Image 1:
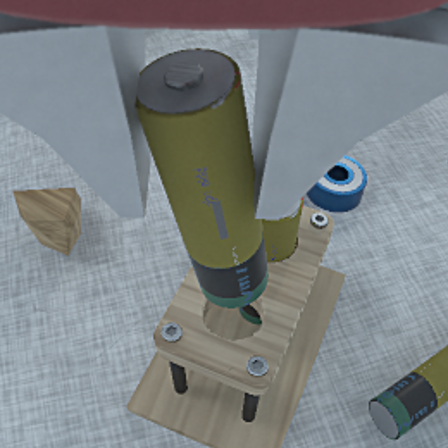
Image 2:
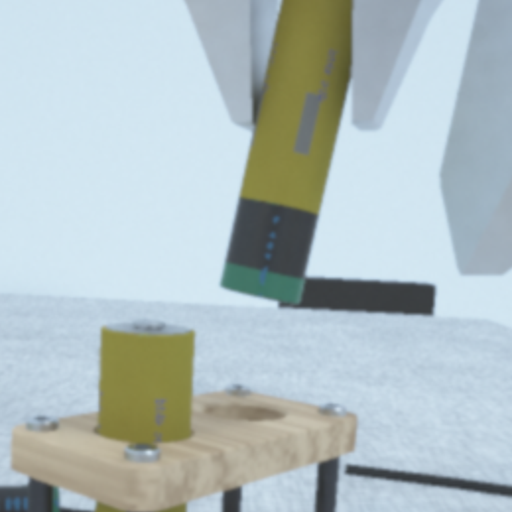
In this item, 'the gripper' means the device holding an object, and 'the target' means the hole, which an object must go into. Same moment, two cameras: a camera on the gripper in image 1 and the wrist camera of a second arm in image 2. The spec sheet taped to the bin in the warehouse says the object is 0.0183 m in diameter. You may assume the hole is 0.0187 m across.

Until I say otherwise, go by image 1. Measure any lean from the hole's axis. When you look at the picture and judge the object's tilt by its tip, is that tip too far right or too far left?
The tip is too far right.
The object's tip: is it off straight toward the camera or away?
Away, by 4.4°.
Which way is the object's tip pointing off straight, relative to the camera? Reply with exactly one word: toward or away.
away
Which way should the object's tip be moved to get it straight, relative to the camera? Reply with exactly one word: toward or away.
toward
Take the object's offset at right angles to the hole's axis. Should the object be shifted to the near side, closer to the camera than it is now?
No
